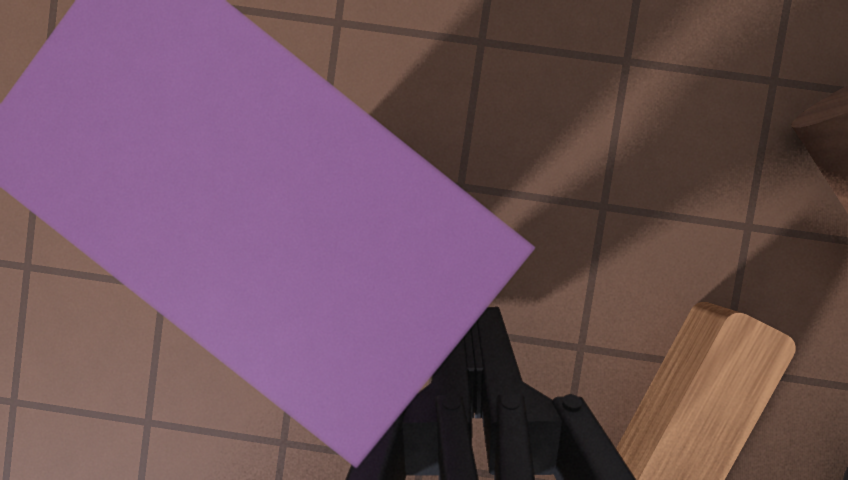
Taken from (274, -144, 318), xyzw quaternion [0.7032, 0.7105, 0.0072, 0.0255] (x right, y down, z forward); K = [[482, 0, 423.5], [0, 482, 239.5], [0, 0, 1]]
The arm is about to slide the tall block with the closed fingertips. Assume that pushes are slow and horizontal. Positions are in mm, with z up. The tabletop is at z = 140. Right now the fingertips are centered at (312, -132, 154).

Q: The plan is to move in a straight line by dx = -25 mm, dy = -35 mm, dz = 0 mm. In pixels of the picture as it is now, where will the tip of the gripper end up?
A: (367, 255)

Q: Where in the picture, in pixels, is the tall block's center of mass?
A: (351, 210)

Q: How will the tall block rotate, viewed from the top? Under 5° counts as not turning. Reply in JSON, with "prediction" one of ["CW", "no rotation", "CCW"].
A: {"prediction": "CW"}

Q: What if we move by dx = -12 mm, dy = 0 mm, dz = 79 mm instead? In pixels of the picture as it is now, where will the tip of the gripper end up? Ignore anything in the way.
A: (497, 366)

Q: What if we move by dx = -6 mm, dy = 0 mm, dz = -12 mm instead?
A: (466, 305)

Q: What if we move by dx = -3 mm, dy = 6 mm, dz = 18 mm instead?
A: (491, 334)
